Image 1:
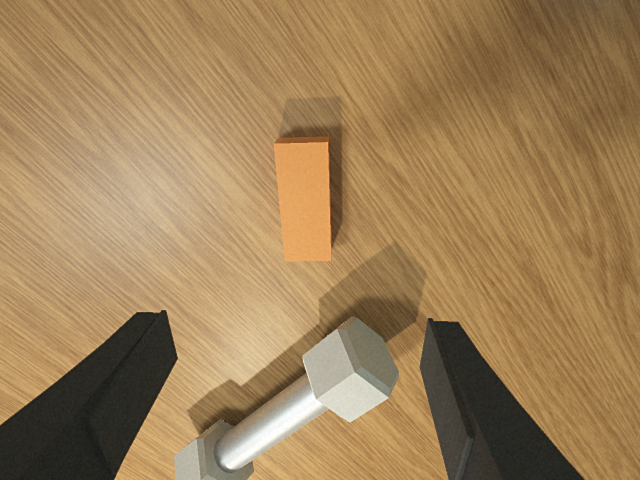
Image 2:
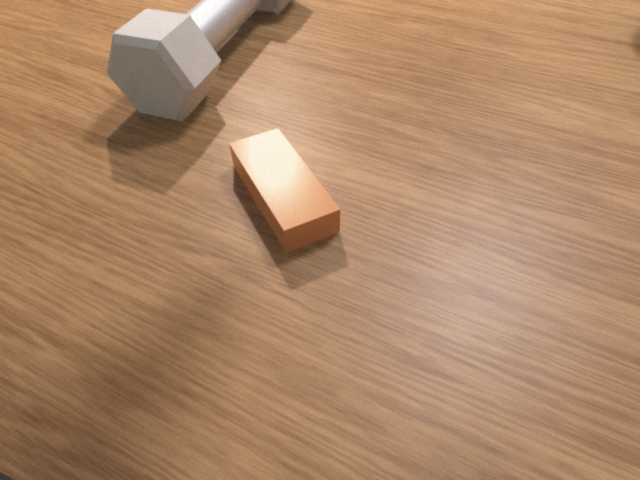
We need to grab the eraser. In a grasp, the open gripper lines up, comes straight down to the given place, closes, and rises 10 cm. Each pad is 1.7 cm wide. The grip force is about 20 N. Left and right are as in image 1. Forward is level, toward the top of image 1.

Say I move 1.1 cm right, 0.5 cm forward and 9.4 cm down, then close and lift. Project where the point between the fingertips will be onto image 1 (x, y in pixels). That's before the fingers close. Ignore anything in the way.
(338, 198)

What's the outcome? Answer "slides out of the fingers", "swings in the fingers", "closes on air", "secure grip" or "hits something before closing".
secure grip

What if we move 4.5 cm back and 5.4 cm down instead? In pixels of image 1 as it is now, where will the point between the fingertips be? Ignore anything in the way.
(311, 332)

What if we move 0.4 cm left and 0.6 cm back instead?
(282, 355)

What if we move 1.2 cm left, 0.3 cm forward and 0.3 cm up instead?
(248, 334)

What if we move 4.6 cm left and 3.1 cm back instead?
(153, 410)

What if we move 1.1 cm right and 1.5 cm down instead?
(338, 305)
